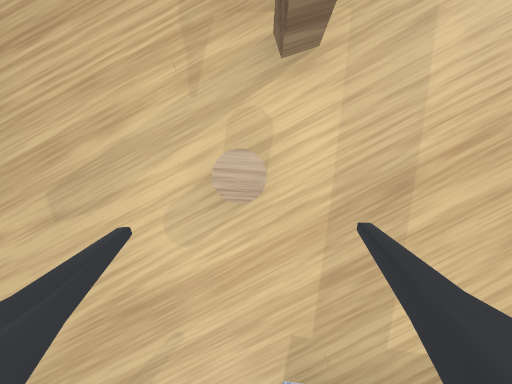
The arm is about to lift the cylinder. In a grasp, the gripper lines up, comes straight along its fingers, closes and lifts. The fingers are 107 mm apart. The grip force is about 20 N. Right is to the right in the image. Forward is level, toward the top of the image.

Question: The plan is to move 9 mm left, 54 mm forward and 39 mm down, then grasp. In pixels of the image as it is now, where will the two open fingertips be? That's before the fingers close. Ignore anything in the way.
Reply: (153, 138) and (317, 133)

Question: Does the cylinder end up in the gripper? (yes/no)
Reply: no
